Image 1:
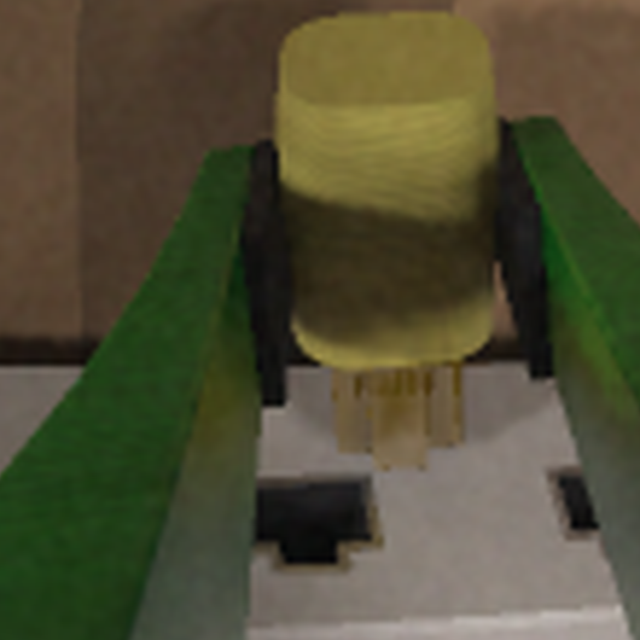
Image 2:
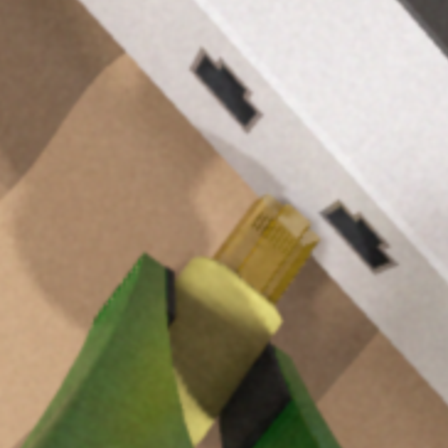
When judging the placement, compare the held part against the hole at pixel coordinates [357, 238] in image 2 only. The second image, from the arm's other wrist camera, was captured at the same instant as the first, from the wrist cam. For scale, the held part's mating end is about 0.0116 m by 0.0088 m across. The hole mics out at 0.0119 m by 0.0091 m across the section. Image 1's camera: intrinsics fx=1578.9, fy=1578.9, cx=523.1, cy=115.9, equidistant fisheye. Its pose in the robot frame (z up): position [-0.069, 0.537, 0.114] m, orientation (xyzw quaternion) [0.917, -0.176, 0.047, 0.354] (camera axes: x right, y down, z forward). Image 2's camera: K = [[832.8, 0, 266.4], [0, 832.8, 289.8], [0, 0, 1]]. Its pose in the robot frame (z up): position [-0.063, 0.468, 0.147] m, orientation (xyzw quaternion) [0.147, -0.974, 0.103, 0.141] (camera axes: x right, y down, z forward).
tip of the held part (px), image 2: (287, 218)
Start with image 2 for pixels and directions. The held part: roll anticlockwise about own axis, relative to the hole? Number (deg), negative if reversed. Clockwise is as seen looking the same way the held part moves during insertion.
-5
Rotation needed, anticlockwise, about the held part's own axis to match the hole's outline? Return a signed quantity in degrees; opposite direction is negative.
5
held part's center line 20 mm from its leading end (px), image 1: (391, 277)
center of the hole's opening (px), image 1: (303, 514)
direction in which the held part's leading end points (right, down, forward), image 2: [0.55, -0.78, 0.30]
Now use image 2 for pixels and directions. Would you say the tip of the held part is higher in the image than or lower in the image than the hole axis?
higher
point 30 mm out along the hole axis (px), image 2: (228, 368)
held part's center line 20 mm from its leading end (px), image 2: (219, 313)
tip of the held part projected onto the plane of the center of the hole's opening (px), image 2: (300, 206)
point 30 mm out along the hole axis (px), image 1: (343, 285)
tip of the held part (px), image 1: (396, 424)
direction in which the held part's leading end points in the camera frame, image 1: [-0.03, 0.77, 0.64]
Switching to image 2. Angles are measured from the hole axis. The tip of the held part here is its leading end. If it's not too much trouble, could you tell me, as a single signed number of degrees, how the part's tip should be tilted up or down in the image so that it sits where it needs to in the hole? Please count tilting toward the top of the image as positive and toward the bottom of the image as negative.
-10°
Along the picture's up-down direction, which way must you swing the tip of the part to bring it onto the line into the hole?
Downward
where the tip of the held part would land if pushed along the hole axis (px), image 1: (391, 446)
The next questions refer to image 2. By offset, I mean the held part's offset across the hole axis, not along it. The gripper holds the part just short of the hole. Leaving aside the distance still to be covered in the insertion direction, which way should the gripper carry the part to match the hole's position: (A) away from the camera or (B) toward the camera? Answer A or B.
B
